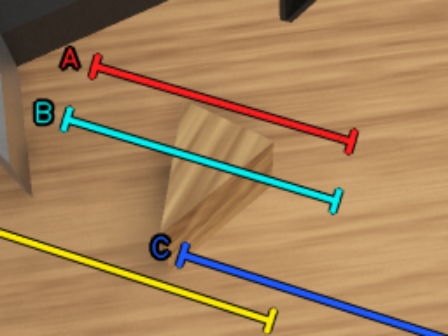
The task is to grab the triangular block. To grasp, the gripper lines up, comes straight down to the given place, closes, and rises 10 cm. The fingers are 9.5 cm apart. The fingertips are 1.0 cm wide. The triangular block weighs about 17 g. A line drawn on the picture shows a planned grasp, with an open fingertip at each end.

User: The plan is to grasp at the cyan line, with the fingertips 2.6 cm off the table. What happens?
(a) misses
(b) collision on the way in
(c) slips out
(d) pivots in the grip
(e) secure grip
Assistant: e
